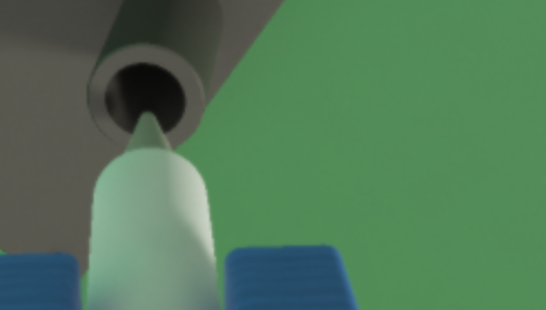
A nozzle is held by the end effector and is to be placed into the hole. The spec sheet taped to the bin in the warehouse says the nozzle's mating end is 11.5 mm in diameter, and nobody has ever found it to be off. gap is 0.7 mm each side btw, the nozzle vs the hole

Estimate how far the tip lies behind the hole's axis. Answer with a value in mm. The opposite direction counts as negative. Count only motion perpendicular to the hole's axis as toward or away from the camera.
2.8

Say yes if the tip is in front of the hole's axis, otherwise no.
no

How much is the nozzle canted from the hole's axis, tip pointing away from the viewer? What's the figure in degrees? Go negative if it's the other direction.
7

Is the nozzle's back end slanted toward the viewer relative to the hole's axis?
yes

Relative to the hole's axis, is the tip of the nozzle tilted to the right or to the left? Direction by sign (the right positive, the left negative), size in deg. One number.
-7
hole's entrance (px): (145, 100)
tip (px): (147, 118)
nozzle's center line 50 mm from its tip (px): (151, 260)
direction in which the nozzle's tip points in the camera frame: [0.00, -0.35, 0.94]
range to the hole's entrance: 21.1 cm
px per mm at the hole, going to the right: 6.4

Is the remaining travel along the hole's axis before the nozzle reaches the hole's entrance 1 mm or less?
yes
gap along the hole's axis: 0.3 mm
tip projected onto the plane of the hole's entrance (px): (147, 118)
